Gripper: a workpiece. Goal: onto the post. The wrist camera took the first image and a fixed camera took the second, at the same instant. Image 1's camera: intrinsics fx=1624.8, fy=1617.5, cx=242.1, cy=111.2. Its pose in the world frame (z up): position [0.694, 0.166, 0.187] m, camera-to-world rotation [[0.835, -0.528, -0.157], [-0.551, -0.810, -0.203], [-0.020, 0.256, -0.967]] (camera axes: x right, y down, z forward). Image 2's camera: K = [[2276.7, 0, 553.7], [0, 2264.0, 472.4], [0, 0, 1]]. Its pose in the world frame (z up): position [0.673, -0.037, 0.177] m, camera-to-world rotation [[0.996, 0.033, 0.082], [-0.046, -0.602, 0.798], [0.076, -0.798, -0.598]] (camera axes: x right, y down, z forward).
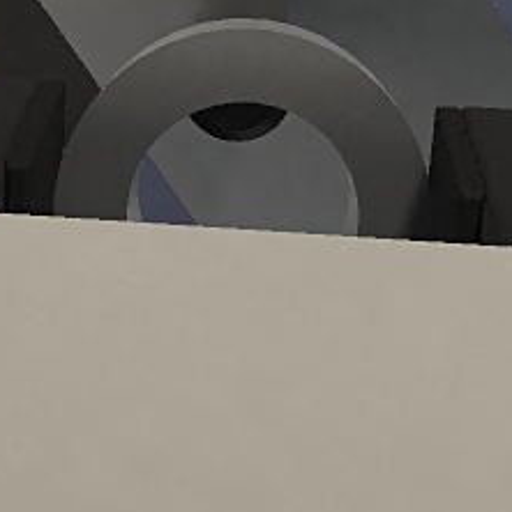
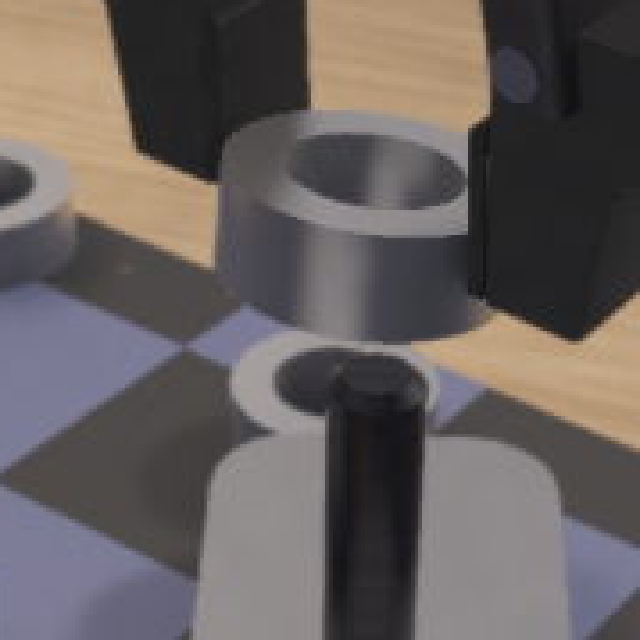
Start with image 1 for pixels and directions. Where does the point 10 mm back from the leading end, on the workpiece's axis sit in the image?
[242, 215]
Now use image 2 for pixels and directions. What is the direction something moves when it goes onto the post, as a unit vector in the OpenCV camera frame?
[-0.08, 0.80, 0.60]
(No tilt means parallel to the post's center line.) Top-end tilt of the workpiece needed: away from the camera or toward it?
The top end needs tilting 6° toward the camera.
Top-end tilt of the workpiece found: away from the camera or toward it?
The top end is tilted 6° away from the camera.
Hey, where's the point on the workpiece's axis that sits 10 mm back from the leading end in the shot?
[374, 172]
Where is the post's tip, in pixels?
[378, 373]
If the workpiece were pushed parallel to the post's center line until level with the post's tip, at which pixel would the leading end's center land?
[358, 398]
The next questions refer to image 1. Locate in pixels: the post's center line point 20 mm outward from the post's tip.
[230, 158]
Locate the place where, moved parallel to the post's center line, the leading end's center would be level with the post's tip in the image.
[246, 142]
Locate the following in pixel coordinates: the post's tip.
[236, 91]
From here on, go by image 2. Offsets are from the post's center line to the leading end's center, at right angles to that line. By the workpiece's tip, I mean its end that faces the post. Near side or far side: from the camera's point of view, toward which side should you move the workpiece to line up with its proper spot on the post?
Far side
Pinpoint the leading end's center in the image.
[362, 275]
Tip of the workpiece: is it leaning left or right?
Left.
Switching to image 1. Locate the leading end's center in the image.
[243, 190]
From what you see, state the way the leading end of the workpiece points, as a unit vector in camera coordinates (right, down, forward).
[0.01, -0.13, 0.99]
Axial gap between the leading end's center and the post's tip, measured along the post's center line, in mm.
13 mm
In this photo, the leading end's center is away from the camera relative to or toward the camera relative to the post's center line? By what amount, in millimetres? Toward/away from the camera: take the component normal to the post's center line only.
4 mm away
